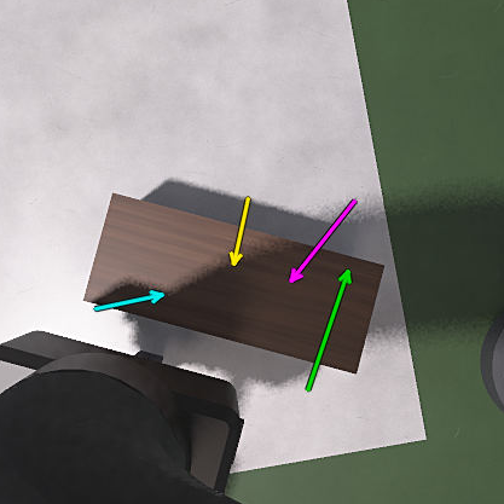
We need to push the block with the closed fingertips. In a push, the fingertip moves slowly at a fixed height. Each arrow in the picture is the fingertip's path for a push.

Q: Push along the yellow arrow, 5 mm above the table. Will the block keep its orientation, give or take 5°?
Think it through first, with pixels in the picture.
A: The push goes from [248, 198] to [233, 263].
In the picture, it goes mostly down.
The center of mass is at [232, 280].
The push's line passes through the center of mass.
Pushing down, through the center of mass, slides it with almost no turn.
Answer: Yes
